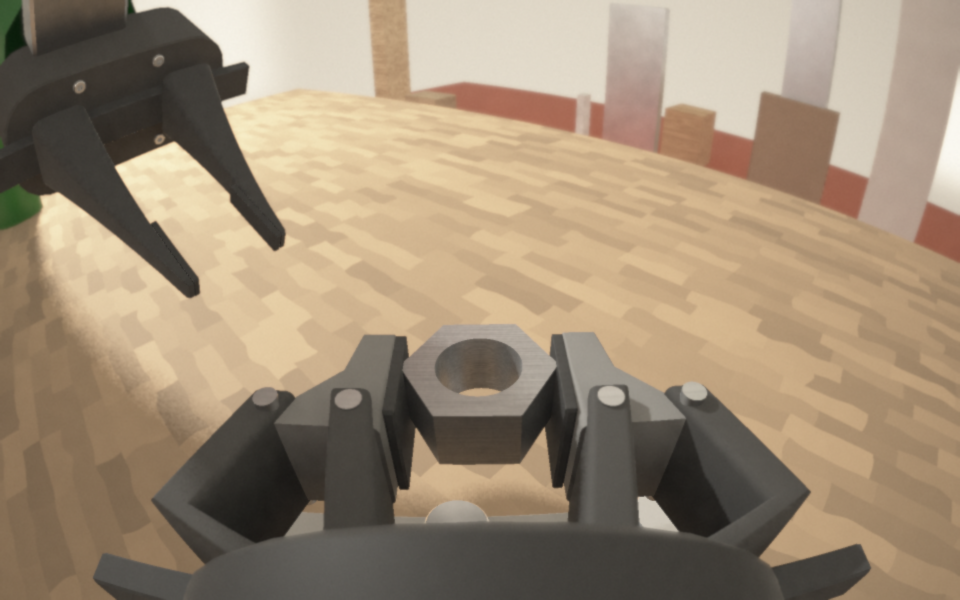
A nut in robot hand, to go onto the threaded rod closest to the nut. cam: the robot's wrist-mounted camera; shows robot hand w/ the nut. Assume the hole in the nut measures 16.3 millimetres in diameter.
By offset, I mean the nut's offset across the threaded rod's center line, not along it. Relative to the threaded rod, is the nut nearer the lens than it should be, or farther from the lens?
Farther

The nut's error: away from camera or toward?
Away from the camera.

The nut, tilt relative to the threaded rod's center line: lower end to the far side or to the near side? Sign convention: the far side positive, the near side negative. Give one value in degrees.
0

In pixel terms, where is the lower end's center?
(480, 415)

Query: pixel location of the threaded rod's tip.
(456, 525)

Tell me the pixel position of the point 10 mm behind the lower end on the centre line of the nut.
(479, 379)

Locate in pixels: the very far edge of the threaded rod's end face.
(455, 500)

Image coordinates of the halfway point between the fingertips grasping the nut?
(479, 377)

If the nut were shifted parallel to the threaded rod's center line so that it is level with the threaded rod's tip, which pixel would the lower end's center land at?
(482, 495)

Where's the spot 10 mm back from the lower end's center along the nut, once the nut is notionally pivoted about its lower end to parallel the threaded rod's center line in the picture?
(479, 379)
